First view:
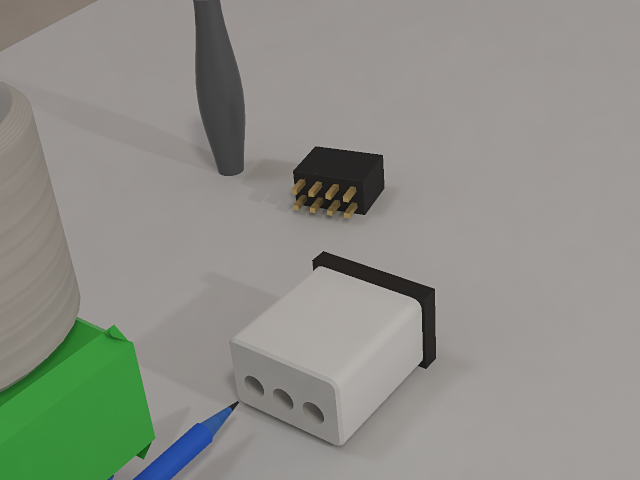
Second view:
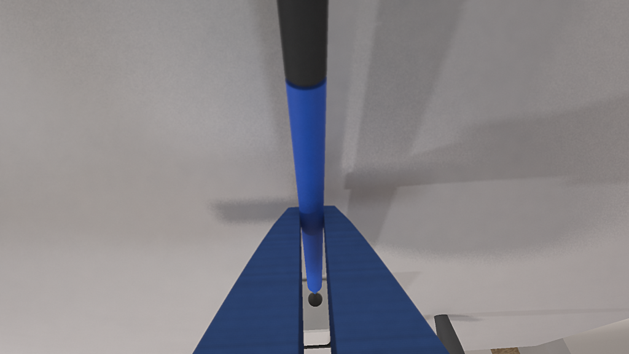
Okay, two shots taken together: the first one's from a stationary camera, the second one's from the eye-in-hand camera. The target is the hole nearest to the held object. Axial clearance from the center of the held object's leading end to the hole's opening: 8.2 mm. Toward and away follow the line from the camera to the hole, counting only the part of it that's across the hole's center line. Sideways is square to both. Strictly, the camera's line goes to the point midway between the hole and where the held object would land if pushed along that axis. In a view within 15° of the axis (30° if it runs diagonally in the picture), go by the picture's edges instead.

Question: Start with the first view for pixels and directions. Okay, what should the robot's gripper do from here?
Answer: It's lined up and straight, so guide it straight in.
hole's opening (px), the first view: (254, 386)
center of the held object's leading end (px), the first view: (238, 402)
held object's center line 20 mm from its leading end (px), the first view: (195, 440)
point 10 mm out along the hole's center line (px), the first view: (234, 404)
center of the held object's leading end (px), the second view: (315, 294)
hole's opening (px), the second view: (315, 298)
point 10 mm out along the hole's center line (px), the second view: (315, 293)
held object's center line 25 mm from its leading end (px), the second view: (314, 278)
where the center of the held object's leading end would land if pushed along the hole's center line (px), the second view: (315, 298)
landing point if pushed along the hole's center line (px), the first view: (254, 387)
